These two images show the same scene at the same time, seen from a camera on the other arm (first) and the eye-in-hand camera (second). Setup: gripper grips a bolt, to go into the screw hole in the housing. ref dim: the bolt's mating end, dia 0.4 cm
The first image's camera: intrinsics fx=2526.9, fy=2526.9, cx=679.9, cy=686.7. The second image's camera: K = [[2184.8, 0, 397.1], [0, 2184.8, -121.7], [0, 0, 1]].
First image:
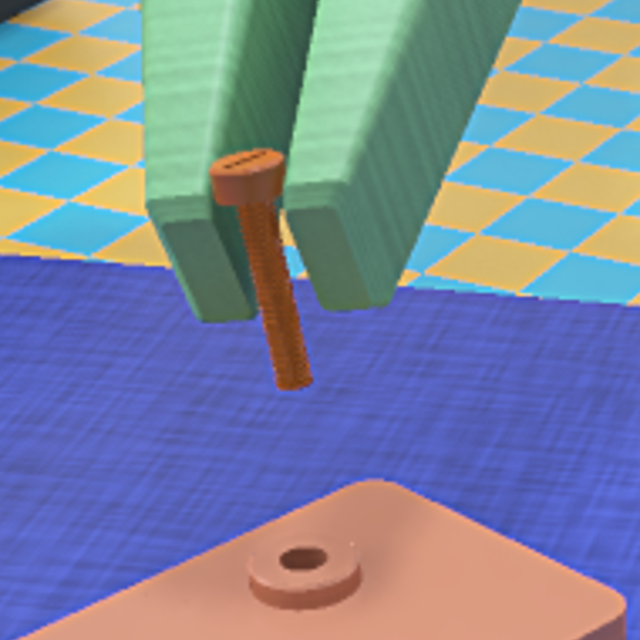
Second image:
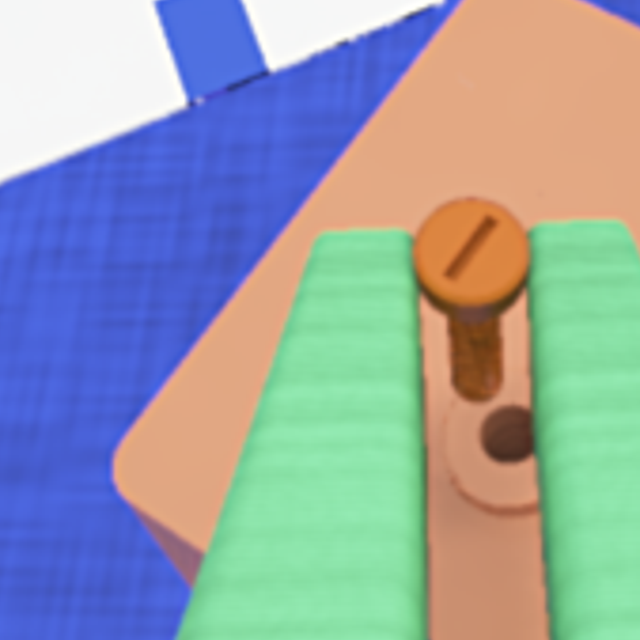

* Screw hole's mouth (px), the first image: (303, 558)
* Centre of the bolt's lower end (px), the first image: (295, 384)
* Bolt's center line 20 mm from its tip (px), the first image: (254, 199)
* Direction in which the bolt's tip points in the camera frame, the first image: [0.14, 0.88, 0.46]
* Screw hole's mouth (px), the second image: (510, 434)
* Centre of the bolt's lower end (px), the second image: (477, 379)
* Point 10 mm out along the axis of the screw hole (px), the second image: (491, 381)
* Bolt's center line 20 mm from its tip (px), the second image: (472, 272)
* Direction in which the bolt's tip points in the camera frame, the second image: [0.05, 0.55, 0.83]
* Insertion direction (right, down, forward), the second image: [0.19, 0.61, 0.77]
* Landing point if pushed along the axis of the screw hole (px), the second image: (514, 478)
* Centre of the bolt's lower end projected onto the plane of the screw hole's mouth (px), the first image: (310, 540)

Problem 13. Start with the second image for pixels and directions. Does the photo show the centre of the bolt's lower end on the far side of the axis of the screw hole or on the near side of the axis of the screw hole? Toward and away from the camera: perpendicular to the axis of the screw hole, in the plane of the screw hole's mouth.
Near side

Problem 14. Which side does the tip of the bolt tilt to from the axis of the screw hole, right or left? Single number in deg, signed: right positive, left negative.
-6

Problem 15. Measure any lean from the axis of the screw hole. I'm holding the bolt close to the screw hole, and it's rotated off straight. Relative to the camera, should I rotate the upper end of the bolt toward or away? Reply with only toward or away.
away

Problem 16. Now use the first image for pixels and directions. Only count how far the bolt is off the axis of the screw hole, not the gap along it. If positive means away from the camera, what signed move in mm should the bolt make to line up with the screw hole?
-3.7 mm
